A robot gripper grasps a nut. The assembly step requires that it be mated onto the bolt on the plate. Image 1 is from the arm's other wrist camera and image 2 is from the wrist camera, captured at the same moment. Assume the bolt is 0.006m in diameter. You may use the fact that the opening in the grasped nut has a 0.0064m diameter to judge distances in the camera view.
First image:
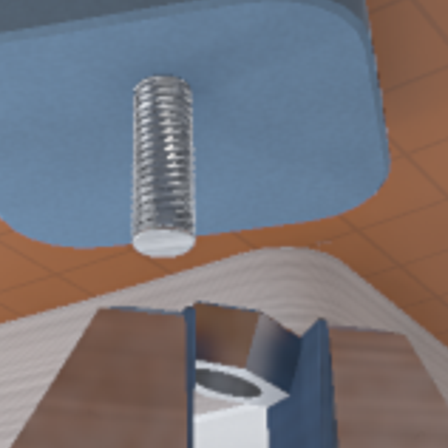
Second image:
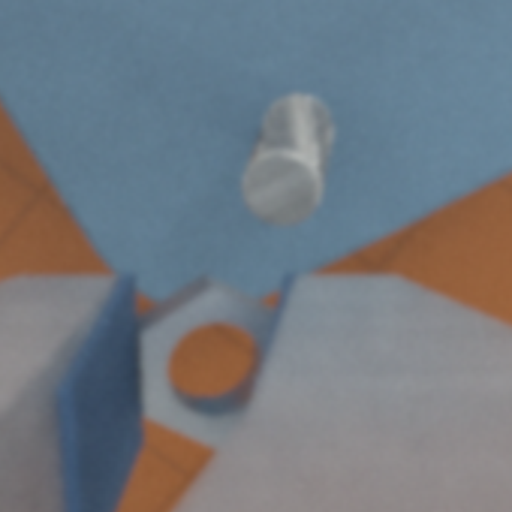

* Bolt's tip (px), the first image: (163, 243)
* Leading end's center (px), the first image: (240, 326)
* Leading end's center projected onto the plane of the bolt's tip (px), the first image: (236, 207)
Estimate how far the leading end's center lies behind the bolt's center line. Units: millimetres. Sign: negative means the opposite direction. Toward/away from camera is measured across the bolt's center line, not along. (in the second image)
9.1
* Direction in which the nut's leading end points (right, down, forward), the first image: [0.33, -0.80, 0.51]
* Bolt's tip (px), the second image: (281, 189)
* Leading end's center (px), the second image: (206, 351)
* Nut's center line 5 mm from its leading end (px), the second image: (216, 369)
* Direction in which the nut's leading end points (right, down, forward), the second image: [-0.25, -0.17, 0.95]
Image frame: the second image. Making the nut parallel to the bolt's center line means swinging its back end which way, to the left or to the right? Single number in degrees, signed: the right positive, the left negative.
-11.0
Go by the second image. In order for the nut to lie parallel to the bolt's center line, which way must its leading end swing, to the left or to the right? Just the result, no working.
Right
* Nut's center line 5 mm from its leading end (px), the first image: (224, 382)
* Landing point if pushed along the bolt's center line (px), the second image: (226, 291)
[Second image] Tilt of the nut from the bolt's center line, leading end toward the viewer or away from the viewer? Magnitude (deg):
13.2 degrees away
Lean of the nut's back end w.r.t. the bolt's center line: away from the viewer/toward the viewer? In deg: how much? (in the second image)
13.2 degrees toward
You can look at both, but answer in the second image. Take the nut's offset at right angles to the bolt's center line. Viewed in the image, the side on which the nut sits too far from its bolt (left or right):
Left
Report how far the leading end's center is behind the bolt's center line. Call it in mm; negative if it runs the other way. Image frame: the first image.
-6.5
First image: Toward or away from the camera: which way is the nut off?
Toward the camera
